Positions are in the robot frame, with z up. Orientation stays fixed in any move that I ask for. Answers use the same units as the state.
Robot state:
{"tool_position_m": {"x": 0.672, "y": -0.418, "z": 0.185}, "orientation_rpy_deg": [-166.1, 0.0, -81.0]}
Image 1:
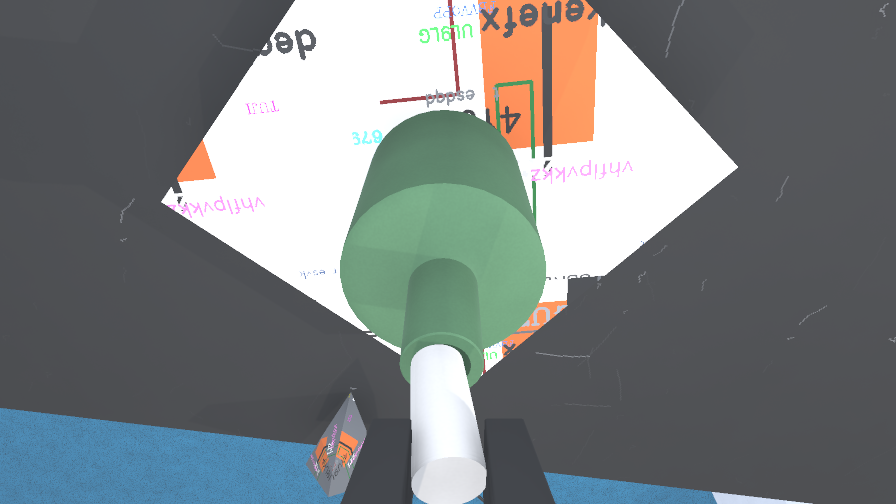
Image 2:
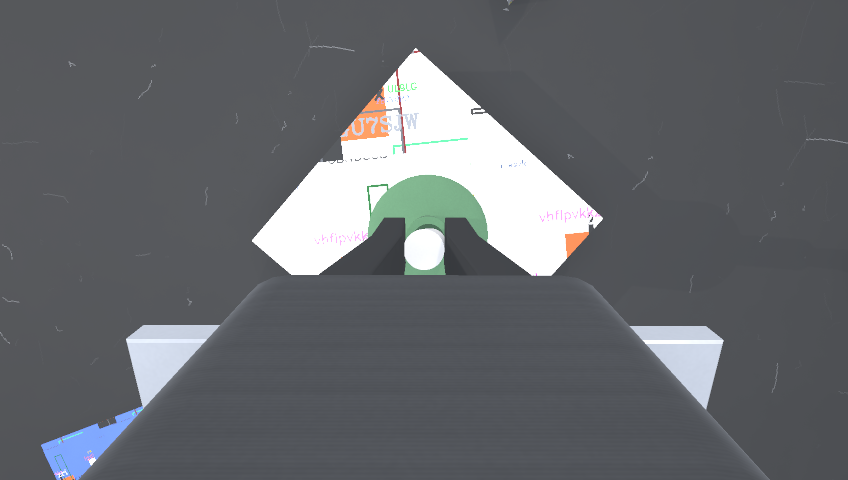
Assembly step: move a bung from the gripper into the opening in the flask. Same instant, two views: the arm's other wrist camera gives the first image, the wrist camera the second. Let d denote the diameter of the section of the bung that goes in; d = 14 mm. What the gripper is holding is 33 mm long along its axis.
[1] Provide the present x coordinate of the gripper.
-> 0.672 m
